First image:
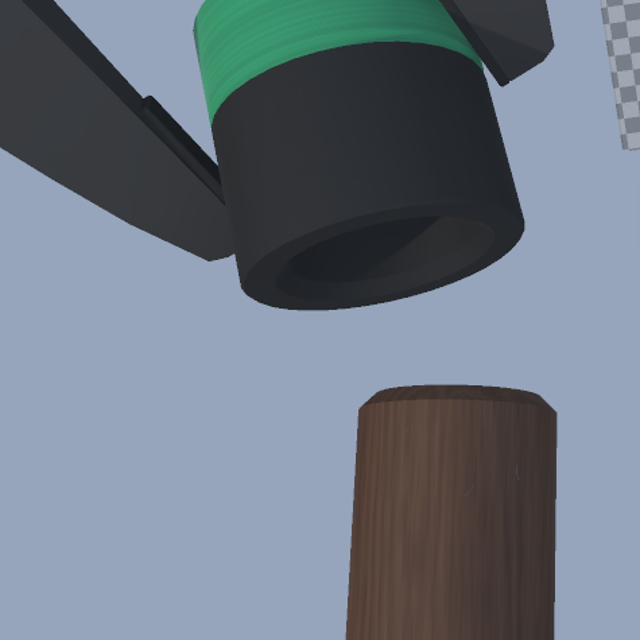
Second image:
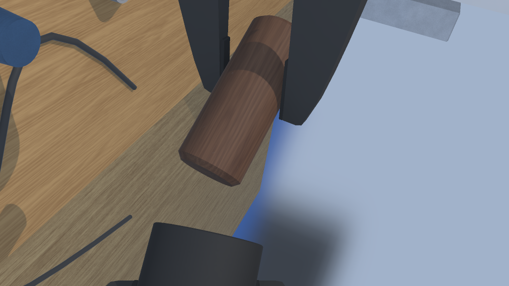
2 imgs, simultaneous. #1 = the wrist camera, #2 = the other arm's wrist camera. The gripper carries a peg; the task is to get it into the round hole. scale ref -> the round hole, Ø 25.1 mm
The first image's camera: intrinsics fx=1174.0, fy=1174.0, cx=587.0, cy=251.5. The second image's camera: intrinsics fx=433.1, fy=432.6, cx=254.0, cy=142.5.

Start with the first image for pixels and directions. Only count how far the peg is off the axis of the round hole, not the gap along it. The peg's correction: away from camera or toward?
Away from the camera.
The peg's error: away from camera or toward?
Toward the camera.
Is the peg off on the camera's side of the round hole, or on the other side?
the camera's side
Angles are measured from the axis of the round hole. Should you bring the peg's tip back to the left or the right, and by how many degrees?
The left, 15°
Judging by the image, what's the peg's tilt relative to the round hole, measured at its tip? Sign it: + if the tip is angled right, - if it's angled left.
15°
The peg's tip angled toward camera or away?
toward
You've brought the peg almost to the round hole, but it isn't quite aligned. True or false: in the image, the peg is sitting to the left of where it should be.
False
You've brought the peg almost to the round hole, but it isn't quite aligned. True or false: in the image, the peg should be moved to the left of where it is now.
True
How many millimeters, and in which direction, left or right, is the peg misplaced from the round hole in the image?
5.0 mm, right
